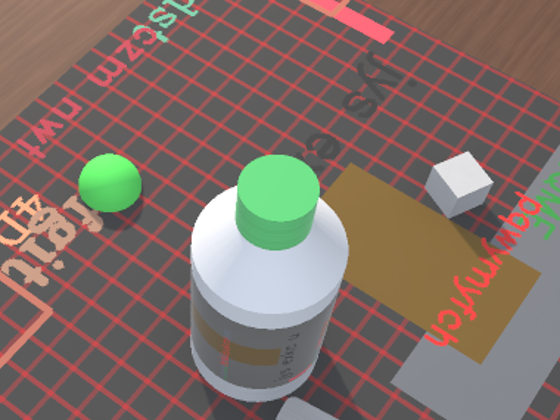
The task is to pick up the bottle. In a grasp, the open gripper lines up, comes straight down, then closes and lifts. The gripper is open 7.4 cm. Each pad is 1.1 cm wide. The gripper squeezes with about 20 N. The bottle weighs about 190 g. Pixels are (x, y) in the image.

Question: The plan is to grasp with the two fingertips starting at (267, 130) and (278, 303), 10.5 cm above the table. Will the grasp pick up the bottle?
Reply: Yes.
